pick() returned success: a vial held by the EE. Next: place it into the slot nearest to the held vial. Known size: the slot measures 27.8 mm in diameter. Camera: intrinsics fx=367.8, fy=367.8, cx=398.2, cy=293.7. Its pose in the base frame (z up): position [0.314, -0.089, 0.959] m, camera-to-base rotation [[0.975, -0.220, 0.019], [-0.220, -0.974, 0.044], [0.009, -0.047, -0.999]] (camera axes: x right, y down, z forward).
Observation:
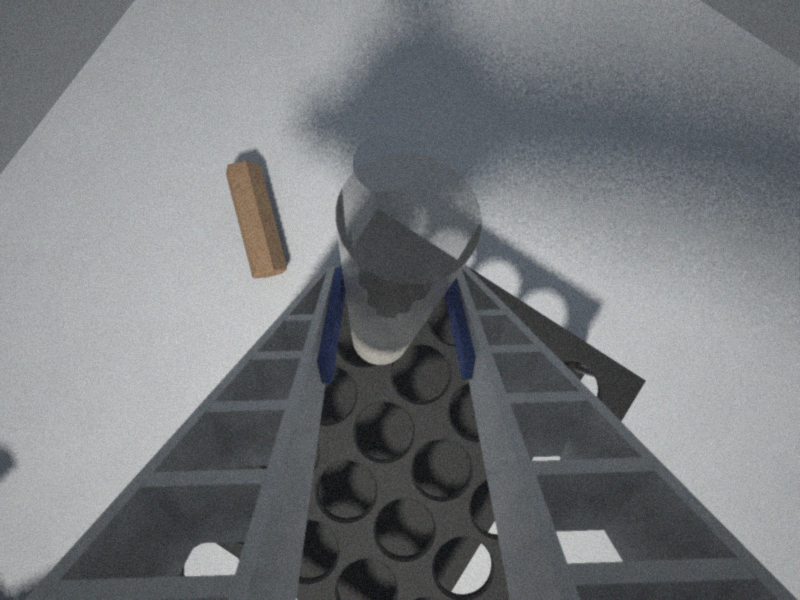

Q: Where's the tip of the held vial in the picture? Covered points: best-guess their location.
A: x=380, y=336
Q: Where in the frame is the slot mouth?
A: x=364, y=336
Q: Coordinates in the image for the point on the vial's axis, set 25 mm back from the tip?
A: x=383, y=324
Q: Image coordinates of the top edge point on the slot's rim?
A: x=364, y=307
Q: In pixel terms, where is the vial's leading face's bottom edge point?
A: x=380, y=361
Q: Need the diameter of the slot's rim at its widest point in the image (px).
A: 58
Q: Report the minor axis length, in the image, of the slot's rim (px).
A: 57
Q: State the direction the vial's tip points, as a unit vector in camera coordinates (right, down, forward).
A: [-0.09, 0.30, 0.95]
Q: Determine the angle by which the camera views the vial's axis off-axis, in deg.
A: 11
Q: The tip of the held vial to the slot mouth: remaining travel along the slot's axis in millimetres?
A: Unclear when looking along the axis: roughly 0 to 8 mm. A look from the side would help.
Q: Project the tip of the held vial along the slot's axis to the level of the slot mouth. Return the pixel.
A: x=381, y=335
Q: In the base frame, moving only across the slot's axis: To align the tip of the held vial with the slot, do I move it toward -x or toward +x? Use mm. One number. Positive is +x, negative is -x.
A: -8
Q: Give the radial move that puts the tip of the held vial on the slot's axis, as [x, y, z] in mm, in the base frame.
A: [-8.1, 1.5, 0.0]
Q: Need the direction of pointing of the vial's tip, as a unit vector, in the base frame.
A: [-0.14, -0.23, -0.96]
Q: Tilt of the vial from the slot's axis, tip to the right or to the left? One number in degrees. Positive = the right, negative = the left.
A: -5
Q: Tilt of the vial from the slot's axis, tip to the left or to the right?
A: Left
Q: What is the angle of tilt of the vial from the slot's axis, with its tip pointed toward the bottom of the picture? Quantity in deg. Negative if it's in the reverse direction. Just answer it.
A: 15
